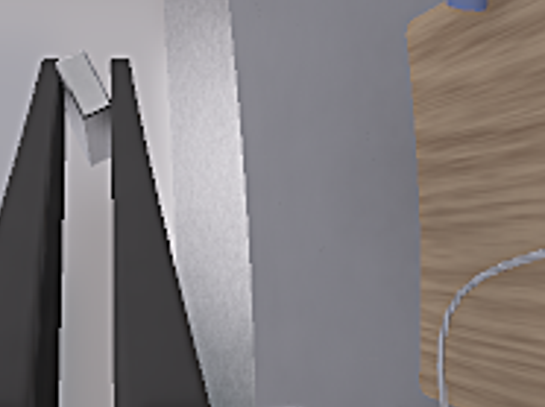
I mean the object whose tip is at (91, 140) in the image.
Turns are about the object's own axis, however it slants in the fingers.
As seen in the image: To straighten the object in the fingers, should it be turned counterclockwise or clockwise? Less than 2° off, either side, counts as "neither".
clockwise
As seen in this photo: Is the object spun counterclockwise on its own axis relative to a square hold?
yes
